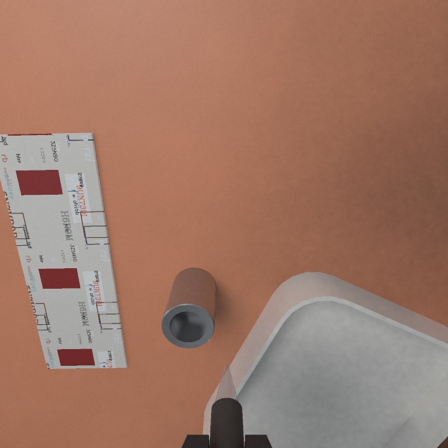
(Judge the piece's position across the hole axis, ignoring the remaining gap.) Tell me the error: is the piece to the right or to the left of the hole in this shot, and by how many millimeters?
To the right, 18.7 millimeters
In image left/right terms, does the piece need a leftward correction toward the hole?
Yes
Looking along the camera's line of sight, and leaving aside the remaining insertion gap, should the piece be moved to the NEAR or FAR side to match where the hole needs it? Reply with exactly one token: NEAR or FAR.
NEAR
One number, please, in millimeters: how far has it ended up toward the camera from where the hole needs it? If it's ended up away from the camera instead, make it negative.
-3.3 mm
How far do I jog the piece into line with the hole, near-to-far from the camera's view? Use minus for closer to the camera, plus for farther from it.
-3.3 mm
